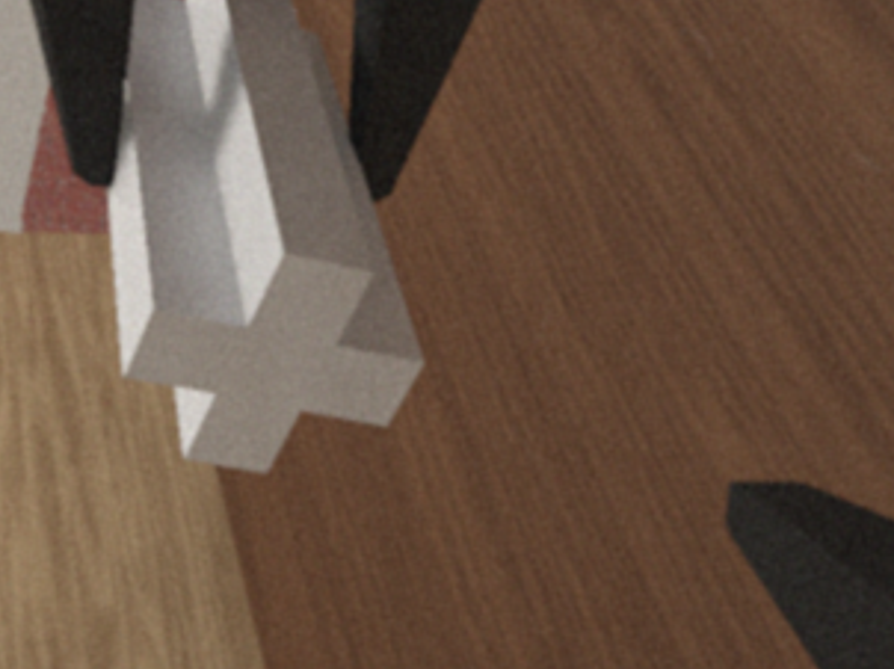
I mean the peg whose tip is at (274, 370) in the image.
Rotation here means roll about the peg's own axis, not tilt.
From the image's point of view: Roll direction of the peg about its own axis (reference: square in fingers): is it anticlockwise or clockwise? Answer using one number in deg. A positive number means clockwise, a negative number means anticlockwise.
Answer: 7
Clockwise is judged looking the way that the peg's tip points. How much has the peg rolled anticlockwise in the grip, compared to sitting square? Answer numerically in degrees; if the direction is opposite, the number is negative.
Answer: 7
